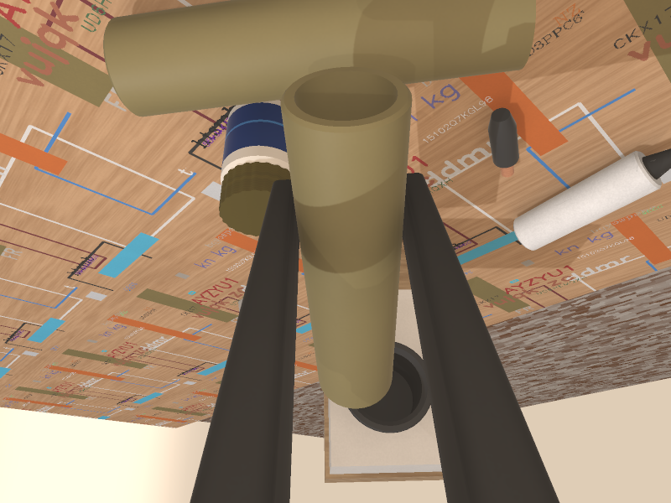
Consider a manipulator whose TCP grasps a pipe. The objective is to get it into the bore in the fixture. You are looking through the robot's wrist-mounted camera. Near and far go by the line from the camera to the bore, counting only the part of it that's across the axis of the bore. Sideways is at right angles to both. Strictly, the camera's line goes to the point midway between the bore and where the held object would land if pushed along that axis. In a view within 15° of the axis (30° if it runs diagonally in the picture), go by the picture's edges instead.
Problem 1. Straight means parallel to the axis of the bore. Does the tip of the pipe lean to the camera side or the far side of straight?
It leans to the camera side, by 11.6°.
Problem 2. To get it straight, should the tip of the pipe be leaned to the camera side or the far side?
Lean it 11.6° to the far side.
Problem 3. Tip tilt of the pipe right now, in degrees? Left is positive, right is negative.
-9.5°
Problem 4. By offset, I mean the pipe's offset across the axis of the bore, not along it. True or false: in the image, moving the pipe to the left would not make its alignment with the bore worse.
False
